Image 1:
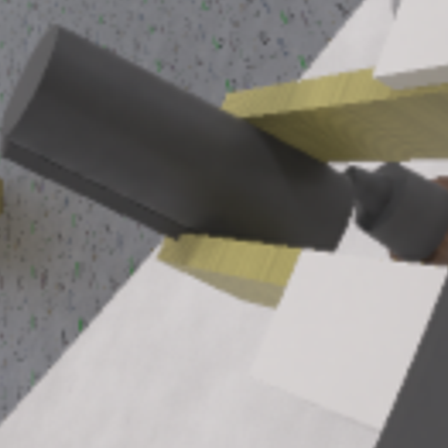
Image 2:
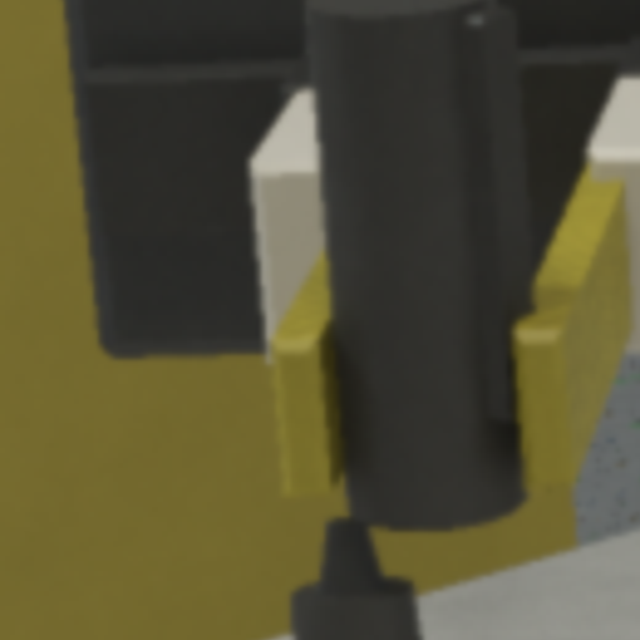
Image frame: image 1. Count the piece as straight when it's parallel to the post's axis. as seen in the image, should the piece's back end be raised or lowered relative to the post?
it should be raised.
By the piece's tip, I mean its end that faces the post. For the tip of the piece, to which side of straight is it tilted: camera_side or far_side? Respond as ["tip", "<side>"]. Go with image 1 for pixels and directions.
["tip", "camera_side"]
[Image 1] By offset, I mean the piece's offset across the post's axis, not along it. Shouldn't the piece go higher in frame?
Yes
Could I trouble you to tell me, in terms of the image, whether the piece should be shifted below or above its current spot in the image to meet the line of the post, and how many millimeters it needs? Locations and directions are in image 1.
Above, 9 mm
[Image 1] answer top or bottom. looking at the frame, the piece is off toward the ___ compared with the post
bottom
